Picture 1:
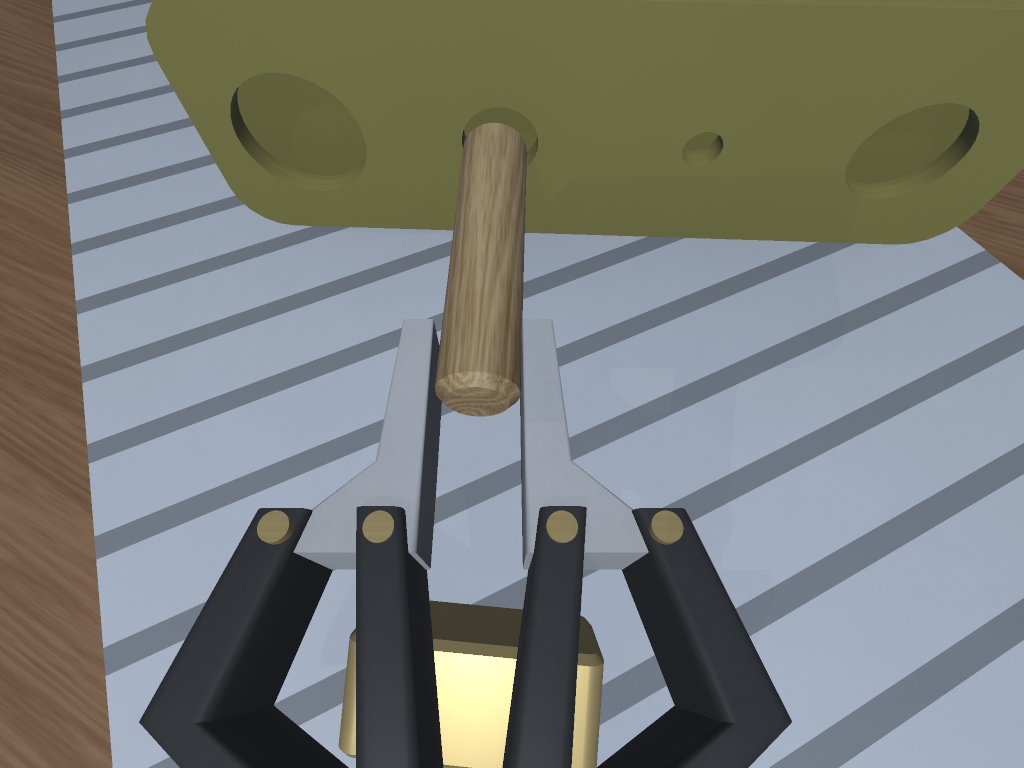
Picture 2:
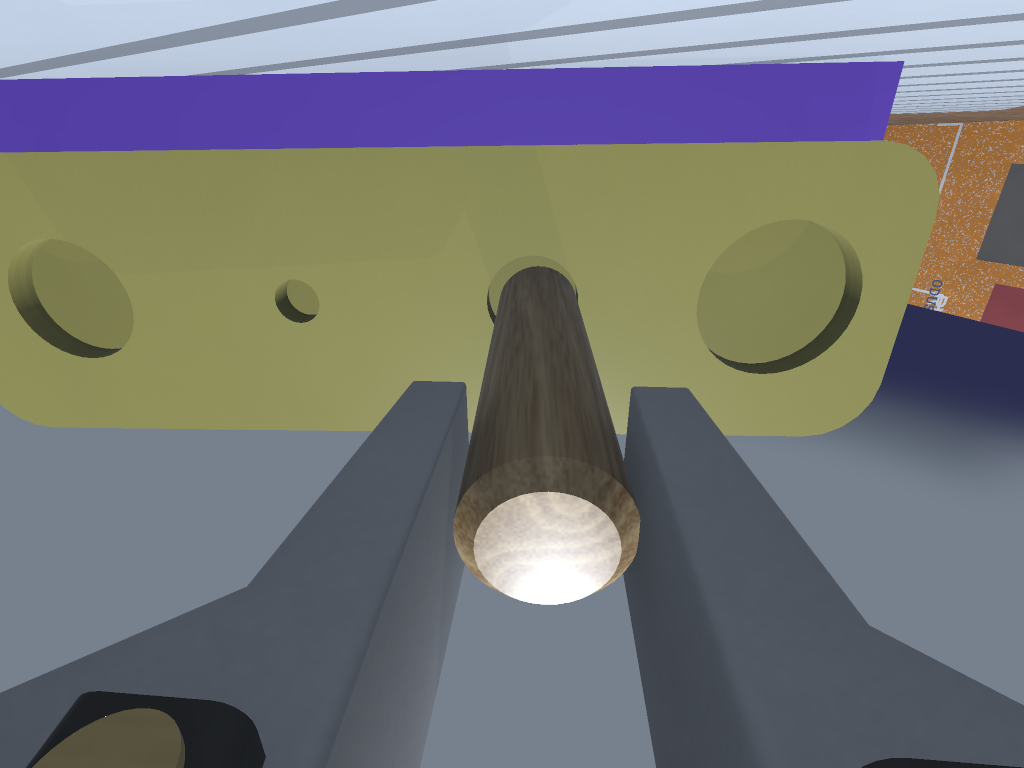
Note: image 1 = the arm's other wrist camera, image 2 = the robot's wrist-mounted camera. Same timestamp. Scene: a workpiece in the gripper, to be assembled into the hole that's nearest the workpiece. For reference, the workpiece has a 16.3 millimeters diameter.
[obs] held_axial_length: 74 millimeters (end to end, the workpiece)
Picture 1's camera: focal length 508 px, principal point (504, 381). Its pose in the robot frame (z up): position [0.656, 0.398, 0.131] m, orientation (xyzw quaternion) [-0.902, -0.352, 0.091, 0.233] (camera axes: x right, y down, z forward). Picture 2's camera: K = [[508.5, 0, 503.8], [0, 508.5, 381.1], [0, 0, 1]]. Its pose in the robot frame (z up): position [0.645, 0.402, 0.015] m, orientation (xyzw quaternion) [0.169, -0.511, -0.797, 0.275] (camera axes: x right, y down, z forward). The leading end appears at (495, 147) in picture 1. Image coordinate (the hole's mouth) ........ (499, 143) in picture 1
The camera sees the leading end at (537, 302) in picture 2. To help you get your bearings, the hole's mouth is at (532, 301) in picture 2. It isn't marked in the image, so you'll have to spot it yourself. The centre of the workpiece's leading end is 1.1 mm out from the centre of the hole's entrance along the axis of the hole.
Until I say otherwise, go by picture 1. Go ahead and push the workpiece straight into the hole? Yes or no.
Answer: Yes. It's lined up and straight, so slide it straight in.
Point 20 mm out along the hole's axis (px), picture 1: (496, 197)
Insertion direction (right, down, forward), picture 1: [0.04, -0.87, 0.48]
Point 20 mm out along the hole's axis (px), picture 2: (532, 332)
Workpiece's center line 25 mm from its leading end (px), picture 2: (539, 343)
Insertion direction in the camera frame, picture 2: [0.04, -0.42, 0.91]
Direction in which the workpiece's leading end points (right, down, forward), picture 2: [0.05, -0.42, 0.90]
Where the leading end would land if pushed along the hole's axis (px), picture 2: (537, 300)
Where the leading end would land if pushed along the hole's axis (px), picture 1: (495, 144)
